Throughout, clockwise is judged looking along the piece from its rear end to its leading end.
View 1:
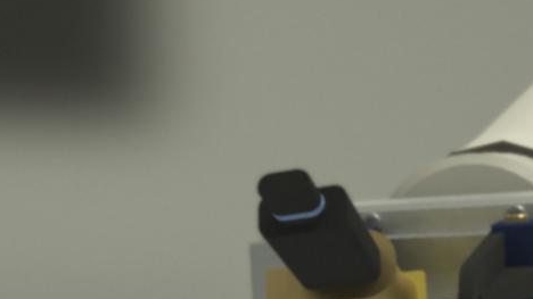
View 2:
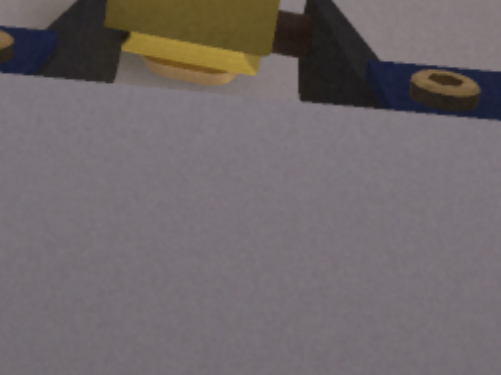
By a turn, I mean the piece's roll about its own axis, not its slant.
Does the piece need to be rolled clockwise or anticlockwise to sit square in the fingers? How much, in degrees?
Anticlockwise, 6 deg
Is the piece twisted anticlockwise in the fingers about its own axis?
No
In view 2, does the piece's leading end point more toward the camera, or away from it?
Away
